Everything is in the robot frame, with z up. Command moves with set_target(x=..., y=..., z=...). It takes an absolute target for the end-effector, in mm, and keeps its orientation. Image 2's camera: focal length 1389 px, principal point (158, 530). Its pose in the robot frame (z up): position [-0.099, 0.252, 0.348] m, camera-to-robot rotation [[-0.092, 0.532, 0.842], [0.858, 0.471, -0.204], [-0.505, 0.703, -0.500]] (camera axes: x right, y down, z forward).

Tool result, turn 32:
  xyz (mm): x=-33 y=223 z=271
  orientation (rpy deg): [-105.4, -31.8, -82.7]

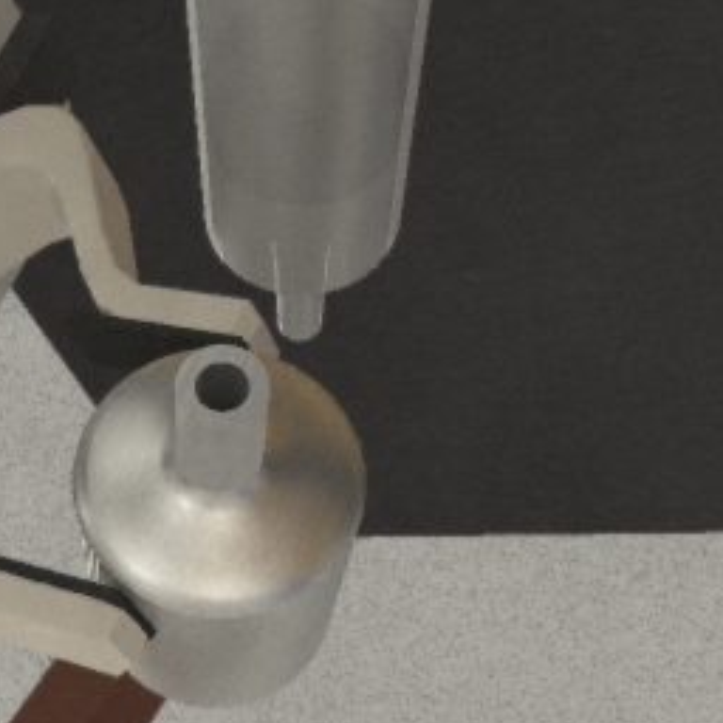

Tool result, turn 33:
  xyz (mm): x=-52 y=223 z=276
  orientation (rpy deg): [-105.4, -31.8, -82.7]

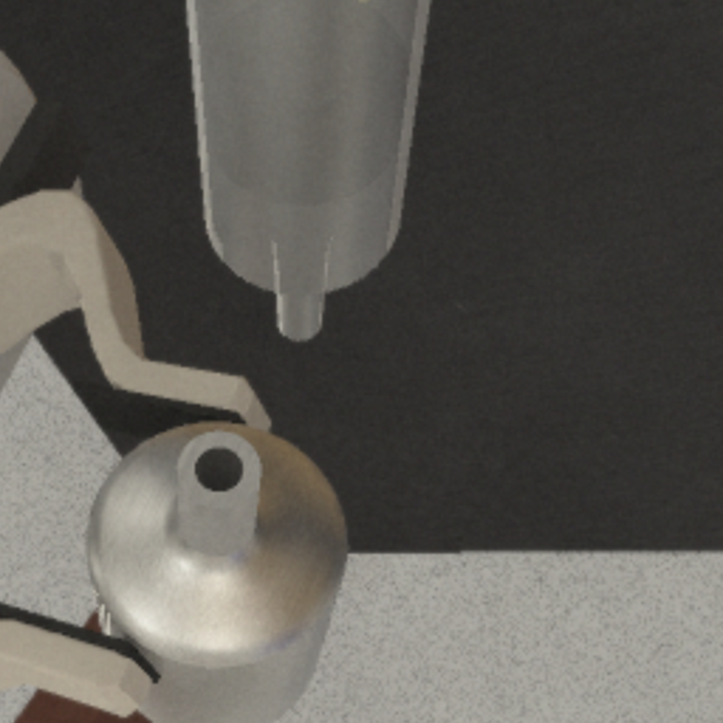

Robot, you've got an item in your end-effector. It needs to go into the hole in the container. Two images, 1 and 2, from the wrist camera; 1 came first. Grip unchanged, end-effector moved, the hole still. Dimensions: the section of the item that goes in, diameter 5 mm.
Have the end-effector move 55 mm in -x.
set_target(x=-107, y=223, z=276)

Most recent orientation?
[-105.4, -31.8, -82.7]

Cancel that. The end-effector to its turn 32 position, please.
set_target(x=-33, y=223, z=271)
